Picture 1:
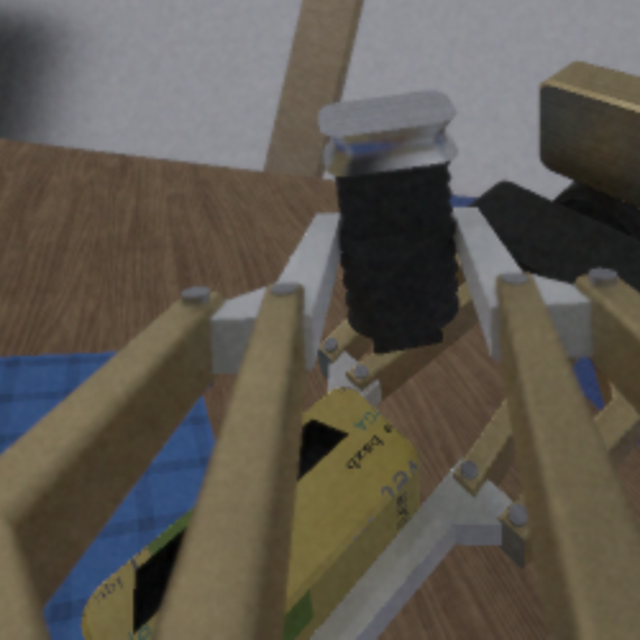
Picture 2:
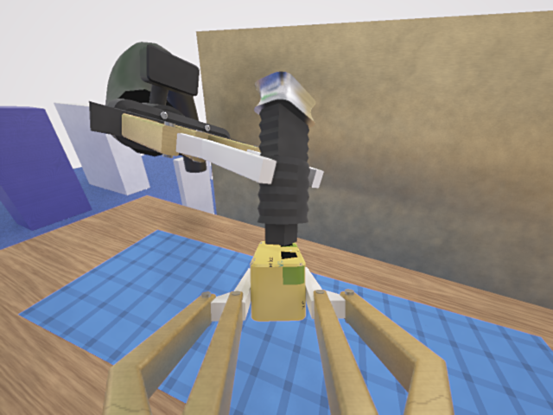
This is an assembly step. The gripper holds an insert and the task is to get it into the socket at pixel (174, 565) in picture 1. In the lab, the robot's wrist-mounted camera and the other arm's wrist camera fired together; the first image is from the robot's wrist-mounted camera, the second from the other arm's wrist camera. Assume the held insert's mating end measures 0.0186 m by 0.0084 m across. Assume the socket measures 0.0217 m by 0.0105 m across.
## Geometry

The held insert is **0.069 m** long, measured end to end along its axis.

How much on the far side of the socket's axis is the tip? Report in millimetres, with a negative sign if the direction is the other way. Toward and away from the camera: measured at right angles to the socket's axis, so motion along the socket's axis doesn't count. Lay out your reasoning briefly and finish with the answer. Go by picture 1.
Picture 1: tip at [406, 337], socket at [174, 565]
Picture 2: tip at [283, 242], socket at [286, 244]
Let g be the gap along the axis, d the offset away from picture 1's camera, and s the offset to the right in picture 1
s ≈ 61.4 mm
In picture 1 it looks 12.9 mm out along the axis: 0.53 g + 0.8 d - 0.28 s = 12.9
In picture 2 it looks 0.7 mm out along the axis: 0.98 g - 0.09 d - 0.18 s = 0.7
Solving: g = 14.6 mm, d = 28.0 mm
So: 28.0
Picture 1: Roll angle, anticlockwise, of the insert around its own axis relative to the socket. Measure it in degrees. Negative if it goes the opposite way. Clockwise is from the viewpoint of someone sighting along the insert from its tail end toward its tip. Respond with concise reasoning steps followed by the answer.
Across its tip, its midline runs from [375, 343] to [436, 331]
Matched to the socket, that would run from [383, 356] to [427, 319]
So it's rolled about 36° clockwise
So: -36
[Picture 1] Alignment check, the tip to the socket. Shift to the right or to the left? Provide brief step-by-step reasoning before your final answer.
Tip at [406, 337], socket at [174, 565]
Gap along the axis ≈ 14.7 mm
Pushed straight in, it lands at [408, 375]
Its miss has a component of 257.4 px to the right
Scale that way ≈ 4.19 px/mm
Offset = 257.4 / 4.19 = 61.4 mm
So: Left
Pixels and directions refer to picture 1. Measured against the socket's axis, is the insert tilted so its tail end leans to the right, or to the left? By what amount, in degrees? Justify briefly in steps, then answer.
Tip at [406, 337]
50 mm back along its center line: [392, 180]
If it were straight, that would be at [398, 183]
The difference has a component of 4.7 px to the left
At about 4.03 px/mm, that's 4.7 / 4.03 = 1.2 mm
Its tail end leans asin(1.2 / 50) = 1° that way, so its tip points to the right
So: Left, 1°
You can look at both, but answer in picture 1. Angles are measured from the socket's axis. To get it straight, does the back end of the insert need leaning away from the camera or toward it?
Toward the camera
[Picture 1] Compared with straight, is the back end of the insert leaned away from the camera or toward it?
Away from the camera
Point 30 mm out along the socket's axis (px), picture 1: [145, 473]
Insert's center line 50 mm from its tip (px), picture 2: [286, 136]
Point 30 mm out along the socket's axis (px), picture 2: [286, 208]
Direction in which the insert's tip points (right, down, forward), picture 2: [-0.02, 1.00, 0.06]
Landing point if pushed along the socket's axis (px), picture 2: [283, 272]
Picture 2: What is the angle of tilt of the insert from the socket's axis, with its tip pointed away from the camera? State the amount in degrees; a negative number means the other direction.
0
